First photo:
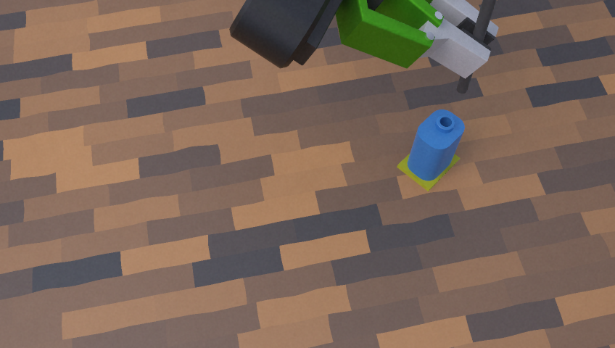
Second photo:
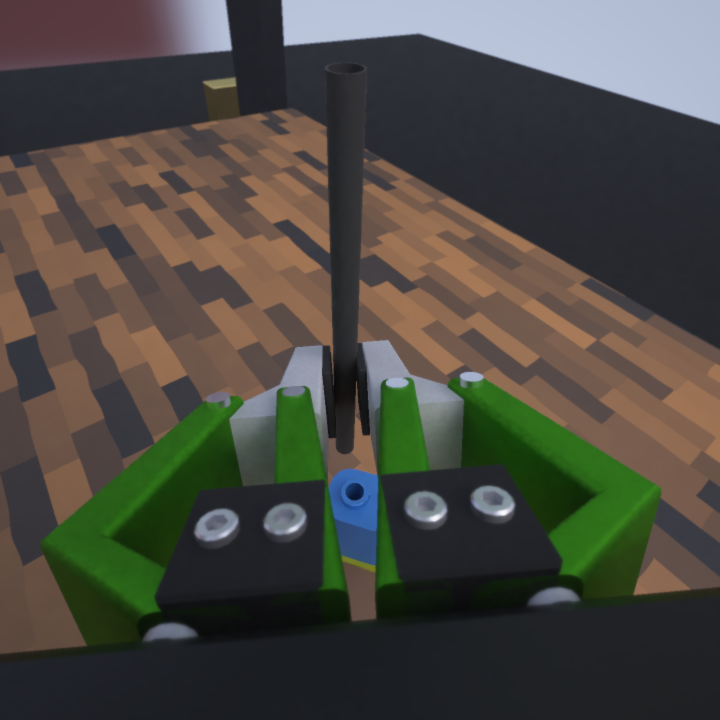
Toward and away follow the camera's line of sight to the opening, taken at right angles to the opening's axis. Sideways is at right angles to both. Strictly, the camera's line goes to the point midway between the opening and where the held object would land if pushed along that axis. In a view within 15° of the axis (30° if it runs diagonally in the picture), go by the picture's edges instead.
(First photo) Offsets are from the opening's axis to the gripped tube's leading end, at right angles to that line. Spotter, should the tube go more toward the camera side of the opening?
Yes
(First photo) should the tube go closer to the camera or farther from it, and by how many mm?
closer to the camera, 2.9 mm
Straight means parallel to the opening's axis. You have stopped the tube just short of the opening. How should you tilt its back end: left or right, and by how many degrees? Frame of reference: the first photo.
Right, 2°
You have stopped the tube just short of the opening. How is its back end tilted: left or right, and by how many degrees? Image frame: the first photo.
Left, 2°
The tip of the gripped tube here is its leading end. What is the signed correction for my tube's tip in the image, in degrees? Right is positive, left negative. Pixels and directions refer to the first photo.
-2°
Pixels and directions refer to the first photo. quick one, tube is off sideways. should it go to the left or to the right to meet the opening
to the left
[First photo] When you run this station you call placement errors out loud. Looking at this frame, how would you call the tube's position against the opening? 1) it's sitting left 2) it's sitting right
2
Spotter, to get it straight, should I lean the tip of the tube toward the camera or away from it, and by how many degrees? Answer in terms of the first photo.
Toward the camera, 2°
